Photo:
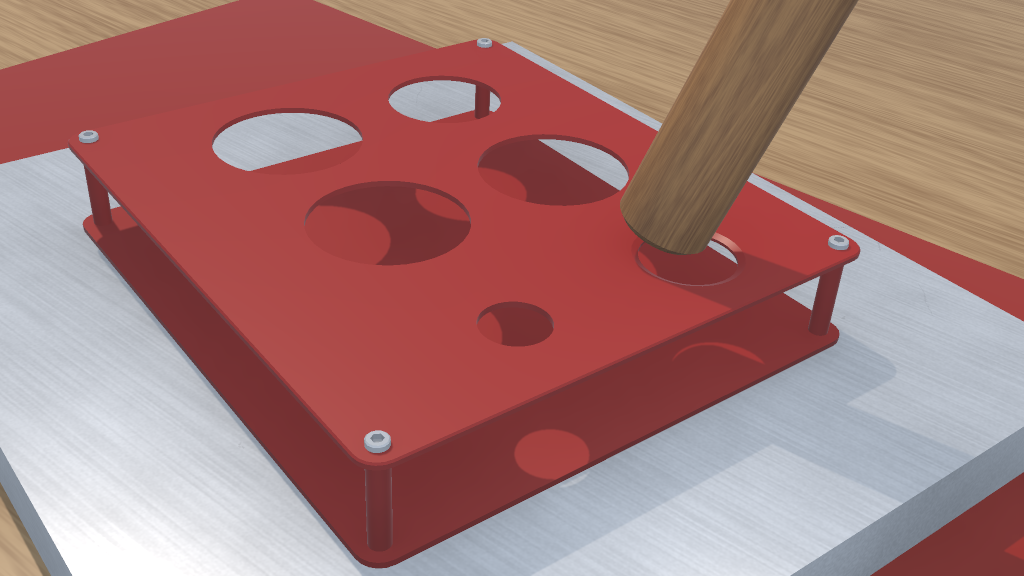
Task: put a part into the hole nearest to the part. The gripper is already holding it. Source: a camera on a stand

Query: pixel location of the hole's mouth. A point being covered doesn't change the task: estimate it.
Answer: (688, 254)

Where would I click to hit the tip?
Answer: (660, 229)

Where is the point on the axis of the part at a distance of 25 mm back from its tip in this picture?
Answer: (710, 142)

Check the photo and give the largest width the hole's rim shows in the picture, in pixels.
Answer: 101

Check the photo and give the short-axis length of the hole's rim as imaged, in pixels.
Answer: 51

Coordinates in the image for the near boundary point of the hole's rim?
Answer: (685, 281)

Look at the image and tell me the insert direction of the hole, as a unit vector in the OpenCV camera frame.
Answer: [-0.05, 0.83, 0.55]

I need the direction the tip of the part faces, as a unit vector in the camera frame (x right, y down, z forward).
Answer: [-0.38, 0.74, 0.55]

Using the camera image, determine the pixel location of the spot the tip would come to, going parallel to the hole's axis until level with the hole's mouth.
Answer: (657, 246)

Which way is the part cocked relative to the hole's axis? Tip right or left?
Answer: left

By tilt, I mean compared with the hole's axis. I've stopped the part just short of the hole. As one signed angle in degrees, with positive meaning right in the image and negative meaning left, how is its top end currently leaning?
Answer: 20°

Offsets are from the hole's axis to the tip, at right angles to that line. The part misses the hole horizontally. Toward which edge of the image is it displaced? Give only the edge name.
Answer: left

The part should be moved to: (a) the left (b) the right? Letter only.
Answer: b

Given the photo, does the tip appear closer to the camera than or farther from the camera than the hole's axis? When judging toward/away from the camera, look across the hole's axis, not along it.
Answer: farther

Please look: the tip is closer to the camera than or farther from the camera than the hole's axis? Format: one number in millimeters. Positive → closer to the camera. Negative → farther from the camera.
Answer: -1.7
